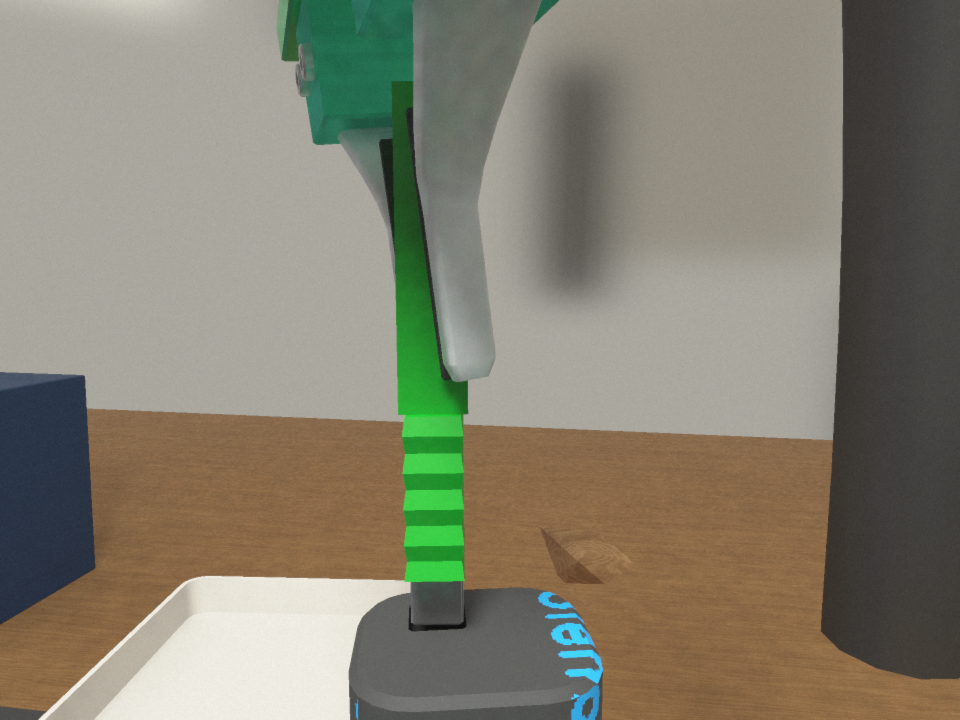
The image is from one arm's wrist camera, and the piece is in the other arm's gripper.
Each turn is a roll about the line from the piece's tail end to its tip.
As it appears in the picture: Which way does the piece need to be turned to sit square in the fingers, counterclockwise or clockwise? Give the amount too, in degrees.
17.8° counterclockwise
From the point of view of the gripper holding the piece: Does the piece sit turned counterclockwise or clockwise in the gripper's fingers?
clockwise
